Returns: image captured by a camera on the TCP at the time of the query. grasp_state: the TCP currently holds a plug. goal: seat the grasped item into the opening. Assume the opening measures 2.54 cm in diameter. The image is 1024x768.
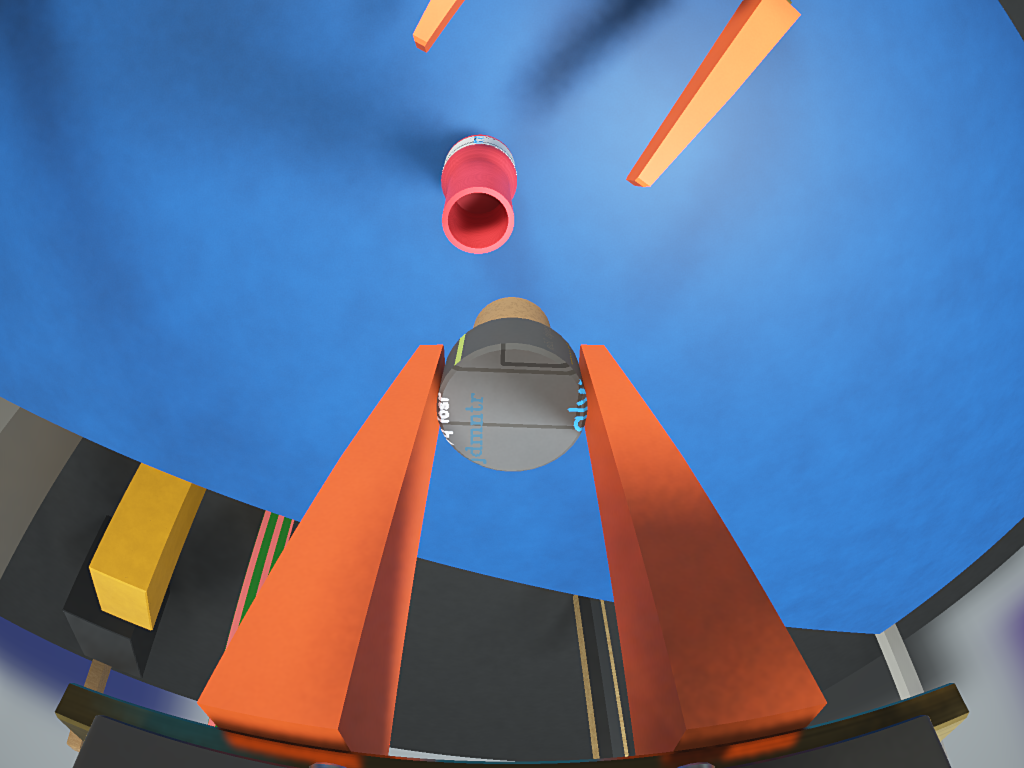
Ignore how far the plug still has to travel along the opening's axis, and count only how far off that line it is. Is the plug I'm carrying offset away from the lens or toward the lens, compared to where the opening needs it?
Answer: It's offset away from the lens.

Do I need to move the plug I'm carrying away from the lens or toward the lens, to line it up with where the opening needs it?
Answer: I need to move it toward the lens.

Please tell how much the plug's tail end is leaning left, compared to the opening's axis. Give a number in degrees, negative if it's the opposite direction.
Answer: 3

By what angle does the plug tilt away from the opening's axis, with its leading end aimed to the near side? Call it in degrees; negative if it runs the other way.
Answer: -9
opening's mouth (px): (478, 220)
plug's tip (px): (511, 333)
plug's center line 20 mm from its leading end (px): (511, 363)
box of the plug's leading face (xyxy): [473, 297, 550, 368]
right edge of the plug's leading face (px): (550, 333)
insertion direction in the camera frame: [-0.05, -0.61, 0.79]
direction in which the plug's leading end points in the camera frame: [0.00, -0.49, 0.87]
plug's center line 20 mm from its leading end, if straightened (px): (515, 373)
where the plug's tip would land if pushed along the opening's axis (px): (503, 236)
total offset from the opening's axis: 13.0 mm
